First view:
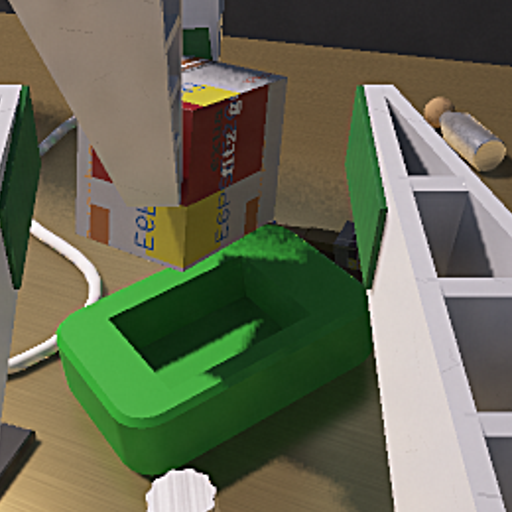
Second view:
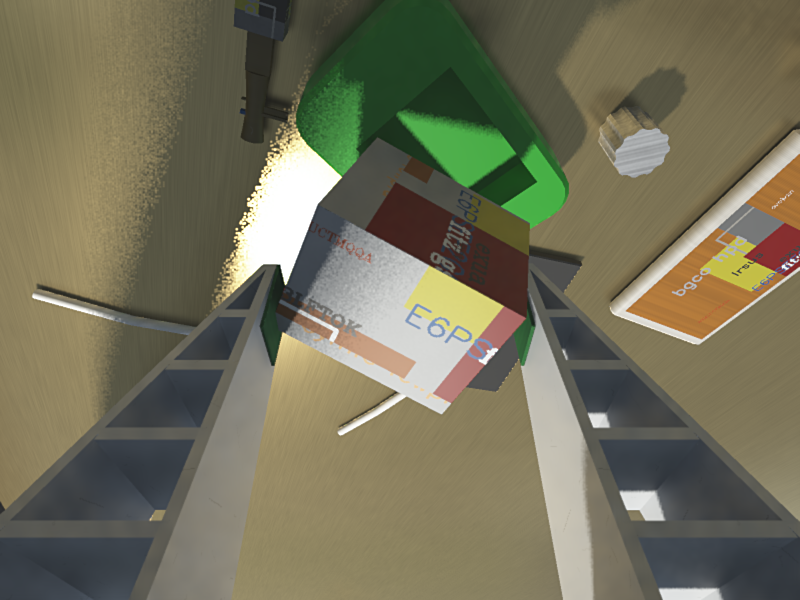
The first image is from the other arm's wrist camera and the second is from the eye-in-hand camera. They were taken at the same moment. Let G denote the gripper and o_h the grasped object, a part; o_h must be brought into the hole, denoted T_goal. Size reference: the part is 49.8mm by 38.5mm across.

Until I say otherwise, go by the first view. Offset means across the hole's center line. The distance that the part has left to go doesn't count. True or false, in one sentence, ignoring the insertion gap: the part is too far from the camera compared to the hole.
True, it is too far from the camera.
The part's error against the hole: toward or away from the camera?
Away
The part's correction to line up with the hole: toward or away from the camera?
Toward
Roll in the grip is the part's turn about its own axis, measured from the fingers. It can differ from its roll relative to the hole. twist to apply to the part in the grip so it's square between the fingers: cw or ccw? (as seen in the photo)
ccw
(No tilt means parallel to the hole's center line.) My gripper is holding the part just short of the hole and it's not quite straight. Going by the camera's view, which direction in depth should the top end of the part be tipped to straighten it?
Toward the camera
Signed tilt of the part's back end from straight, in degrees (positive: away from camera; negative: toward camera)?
+11°
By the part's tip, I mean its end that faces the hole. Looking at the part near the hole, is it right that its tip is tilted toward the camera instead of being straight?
Yes
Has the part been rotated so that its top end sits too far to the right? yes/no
yes
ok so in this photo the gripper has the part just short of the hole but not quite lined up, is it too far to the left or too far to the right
too far to the left
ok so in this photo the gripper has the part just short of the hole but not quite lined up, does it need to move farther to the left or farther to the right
farther to the right
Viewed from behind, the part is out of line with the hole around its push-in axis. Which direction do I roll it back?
Clockwise
